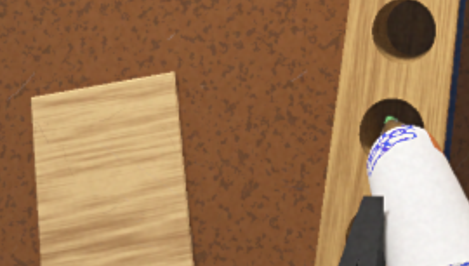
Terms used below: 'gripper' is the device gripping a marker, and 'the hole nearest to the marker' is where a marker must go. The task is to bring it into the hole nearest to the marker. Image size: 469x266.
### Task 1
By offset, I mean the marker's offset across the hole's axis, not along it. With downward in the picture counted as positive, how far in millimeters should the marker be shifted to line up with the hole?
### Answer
+5.1 mm
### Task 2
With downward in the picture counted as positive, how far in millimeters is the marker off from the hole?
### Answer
-5.1 mm
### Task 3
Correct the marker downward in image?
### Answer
Yes
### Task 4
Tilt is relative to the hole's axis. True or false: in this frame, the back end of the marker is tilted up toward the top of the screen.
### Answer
False
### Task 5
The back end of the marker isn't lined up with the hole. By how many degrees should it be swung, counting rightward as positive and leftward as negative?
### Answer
-12.4°
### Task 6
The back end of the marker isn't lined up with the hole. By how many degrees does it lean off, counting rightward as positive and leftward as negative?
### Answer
+12.4°
